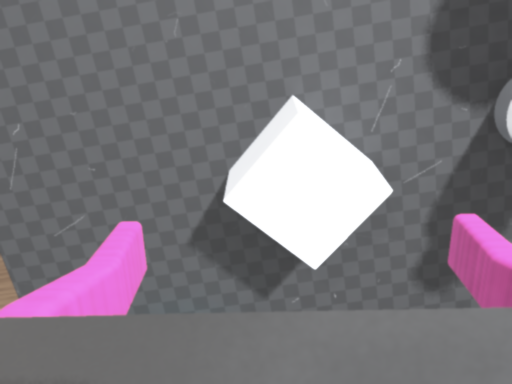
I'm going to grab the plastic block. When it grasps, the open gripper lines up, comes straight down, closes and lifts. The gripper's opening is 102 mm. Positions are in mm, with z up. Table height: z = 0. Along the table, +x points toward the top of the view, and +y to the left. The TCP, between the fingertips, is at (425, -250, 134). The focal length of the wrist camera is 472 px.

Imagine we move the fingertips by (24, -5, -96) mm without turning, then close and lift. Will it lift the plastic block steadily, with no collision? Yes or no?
No

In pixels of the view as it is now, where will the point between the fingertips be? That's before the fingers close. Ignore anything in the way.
(294, 113)
